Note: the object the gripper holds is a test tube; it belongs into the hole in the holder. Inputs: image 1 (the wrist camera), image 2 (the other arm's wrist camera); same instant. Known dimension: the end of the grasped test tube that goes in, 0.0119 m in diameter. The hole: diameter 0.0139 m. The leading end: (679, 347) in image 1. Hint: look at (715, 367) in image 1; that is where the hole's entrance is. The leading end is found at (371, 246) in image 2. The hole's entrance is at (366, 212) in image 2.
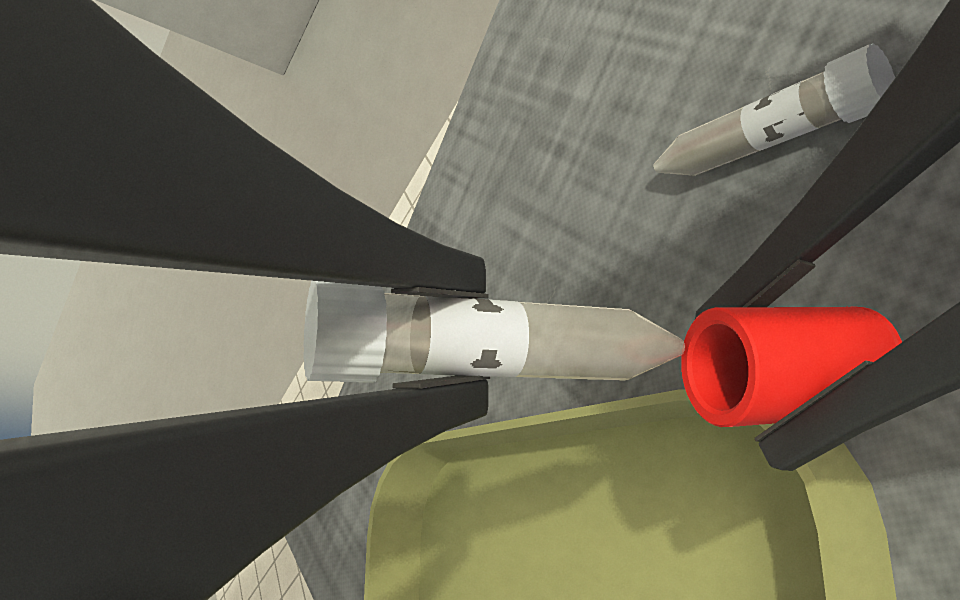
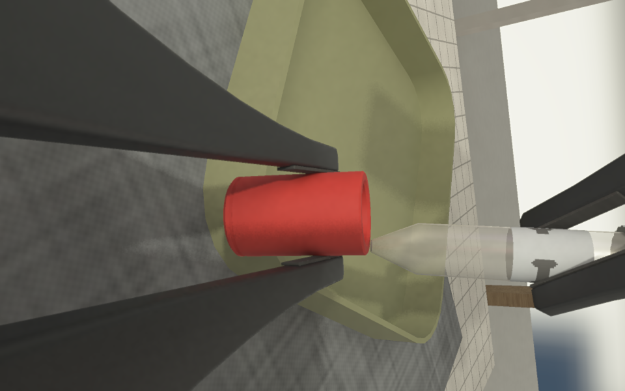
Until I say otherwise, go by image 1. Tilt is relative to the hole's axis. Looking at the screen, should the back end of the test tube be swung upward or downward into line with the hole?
downward

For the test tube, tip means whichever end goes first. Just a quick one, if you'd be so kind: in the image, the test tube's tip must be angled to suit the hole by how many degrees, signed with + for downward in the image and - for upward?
-4°

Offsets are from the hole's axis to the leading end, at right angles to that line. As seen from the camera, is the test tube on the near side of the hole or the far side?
far

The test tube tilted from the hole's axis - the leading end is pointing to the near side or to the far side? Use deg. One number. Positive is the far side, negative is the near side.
-1

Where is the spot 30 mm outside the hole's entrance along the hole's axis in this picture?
(547, 374)

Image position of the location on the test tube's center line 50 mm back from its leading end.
(394, 333)

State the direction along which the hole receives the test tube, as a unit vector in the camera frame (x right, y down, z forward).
[0.93, 0.00, 0.36]

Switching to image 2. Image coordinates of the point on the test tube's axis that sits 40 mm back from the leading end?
(555, 256)

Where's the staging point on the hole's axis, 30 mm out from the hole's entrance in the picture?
(506, 209)

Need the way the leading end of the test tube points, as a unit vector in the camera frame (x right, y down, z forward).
[-0.97, -0.03, 0.25]

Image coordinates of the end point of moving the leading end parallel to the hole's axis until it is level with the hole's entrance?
(370, 246)

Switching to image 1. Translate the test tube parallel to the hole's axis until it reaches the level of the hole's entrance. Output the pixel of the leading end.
(680, 347)

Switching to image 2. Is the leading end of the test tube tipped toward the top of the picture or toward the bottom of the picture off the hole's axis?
up
